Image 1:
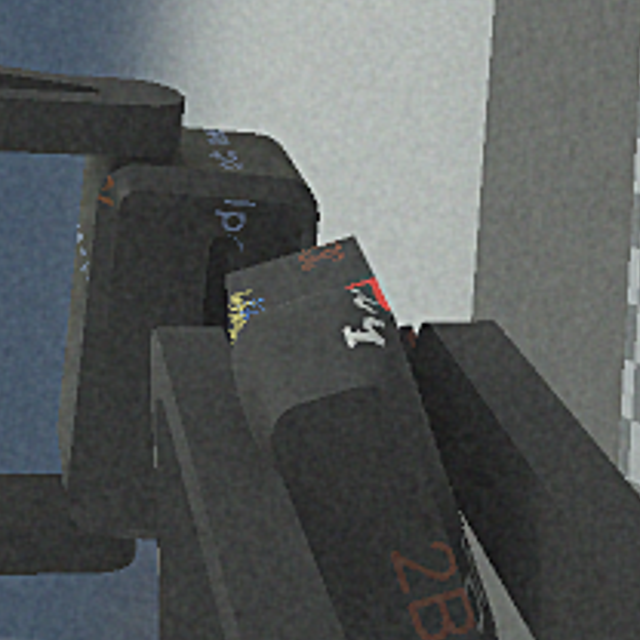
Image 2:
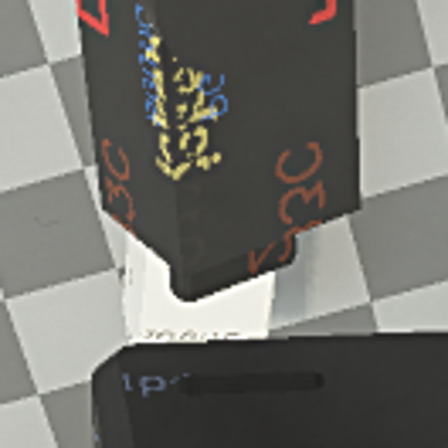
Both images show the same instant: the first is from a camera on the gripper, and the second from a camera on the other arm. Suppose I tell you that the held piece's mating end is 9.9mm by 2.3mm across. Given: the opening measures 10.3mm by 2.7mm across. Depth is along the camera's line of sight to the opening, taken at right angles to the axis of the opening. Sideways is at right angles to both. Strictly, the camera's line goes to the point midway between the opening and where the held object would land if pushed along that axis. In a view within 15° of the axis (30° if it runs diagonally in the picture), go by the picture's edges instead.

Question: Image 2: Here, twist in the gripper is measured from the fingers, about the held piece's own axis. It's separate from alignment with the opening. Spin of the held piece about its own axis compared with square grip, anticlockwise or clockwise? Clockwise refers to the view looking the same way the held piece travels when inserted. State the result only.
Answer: Anticlockwise
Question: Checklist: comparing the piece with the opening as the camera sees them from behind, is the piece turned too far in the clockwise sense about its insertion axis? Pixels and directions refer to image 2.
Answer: No
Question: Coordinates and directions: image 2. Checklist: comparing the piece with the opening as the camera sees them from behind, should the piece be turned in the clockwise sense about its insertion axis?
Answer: Yes
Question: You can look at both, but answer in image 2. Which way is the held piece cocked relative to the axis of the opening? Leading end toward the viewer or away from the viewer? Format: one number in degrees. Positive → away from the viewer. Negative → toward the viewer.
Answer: 8
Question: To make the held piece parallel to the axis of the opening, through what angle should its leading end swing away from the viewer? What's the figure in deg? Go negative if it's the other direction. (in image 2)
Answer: -8
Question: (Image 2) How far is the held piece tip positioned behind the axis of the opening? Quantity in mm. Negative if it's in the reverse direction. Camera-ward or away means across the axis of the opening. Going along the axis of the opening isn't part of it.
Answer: 7
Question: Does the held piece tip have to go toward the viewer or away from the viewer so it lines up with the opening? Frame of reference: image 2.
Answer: Toward
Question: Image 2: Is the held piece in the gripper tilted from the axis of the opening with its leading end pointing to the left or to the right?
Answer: Right
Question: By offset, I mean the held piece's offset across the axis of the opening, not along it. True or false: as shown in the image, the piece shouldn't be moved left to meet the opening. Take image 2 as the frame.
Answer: True
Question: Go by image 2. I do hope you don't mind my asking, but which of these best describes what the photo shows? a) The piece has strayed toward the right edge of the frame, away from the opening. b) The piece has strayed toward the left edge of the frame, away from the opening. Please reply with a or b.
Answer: b
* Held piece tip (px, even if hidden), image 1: (312, 319)
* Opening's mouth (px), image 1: (220, 293)
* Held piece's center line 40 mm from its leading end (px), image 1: (361, 491)
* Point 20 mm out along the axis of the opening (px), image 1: (258, 387)
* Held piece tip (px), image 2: (234, 276)
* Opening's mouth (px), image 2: (249, 382)
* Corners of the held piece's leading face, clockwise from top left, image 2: (169, 291), (282, 247), (299, 261), (185, 305)
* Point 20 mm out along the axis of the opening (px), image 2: (251, 101)
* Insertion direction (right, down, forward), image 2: [0.03, 0.96, 0.29]
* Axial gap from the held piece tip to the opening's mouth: 4 mm
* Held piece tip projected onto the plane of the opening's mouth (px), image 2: (234, 334)
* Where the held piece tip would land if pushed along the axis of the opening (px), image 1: (302, 300)
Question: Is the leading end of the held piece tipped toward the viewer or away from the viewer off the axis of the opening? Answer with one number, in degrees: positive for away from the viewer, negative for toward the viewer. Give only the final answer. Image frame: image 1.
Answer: 8
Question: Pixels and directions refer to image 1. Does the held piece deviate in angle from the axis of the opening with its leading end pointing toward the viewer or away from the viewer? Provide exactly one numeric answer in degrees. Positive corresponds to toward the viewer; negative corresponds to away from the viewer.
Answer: -8
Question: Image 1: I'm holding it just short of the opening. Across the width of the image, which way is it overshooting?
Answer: To the right.
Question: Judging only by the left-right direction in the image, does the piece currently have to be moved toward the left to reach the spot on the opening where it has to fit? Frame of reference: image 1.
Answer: Yes
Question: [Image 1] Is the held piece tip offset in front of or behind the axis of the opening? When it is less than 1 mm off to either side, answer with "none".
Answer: Behind
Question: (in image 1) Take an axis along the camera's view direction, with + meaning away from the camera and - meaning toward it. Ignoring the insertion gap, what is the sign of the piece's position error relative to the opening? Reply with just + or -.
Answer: +
